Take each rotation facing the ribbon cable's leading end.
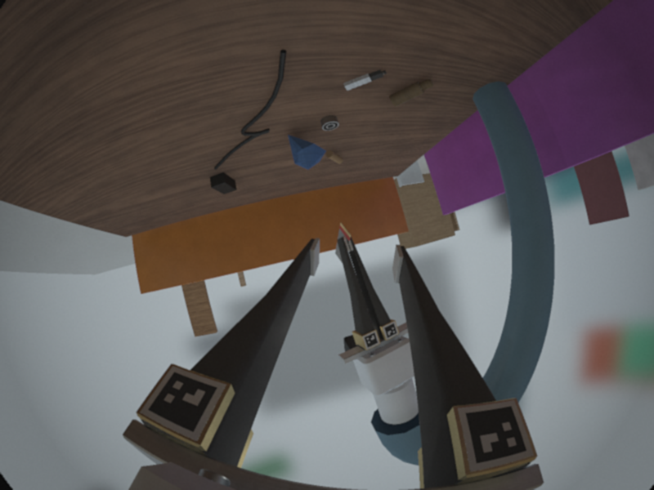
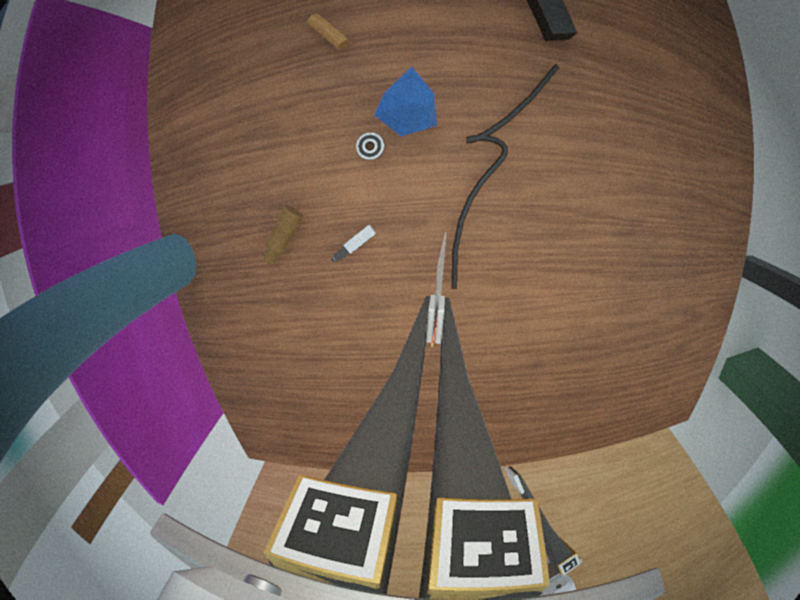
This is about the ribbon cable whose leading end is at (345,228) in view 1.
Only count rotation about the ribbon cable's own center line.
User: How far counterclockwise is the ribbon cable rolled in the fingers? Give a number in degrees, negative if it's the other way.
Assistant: 6
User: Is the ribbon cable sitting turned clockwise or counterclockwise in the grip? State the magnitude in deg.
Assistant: 6 deg counterclockwise
